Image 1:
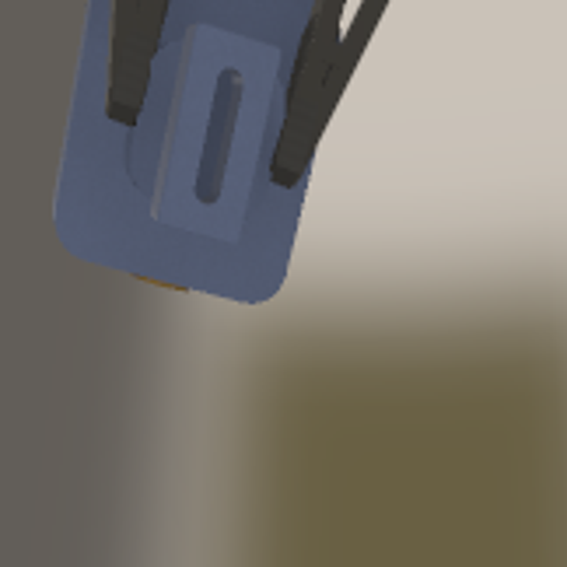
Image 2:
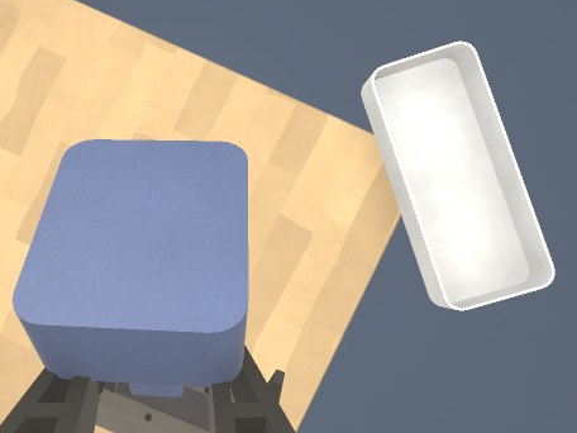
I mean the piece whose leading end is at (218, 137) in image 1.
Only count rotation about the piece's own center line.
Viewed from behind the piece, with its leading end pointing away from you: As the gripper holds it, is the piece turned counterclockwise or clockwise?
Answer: Clockwise
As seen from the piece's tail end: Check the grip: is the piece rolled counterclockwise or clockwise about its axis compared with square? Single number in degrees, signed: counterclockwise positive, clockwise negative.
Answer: -5
